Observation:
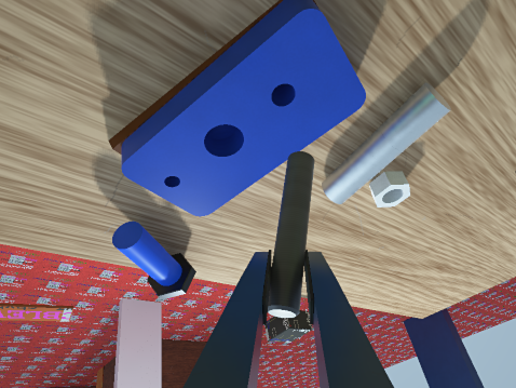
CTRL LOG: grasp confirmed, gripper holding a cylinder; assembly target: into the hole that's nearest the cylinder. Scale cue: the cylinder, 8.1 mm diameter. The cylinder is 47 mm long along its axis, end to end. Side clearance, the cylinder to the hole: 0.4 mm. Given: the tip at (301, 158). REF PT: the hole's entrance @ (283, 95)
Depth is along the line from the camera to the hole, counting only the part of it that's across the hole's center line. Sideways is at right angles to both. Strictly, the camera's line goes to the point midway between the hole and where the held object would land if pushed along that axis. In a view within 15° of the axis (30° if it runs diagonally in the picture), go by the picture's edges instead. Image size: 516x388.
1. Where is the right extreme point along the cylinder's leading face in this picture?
(311, 157)
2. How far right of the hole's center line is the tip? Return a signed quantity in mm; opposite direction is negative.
-3.2
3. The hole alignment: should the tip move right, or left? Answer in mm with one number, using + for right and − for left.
3.2
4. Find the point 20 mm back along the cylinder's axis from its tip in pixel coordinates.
(294, 215)
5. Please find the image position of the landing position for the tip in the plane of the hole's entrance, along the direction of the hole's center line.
(273, 96)
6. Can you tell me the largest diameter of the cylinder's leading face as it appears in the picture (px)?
22
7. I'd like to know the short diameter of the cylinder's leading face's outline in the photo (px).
14
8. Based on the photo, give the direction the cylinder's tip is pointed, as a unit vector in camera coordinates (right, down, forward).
[0.12, -0.86, 0.49]
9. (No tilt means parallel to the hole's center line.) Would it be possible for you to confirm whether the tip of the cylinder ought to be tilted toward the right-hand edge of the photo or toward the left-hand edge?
It ought to be tilted toward the left-hand edge.
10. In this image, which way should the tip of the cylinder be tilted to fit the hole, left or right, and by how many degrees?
Left, 23 degrees
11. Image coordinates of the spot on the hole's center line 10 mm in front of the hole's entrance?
(291, 111)
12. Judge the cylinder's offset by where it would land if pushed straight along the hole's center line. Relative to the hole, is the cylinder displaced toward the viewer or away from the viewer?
Toward the viewer
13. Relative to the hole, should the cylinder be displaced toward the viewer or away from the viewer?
Away from the viewer
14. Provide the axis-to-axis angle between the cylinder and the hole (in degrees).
23
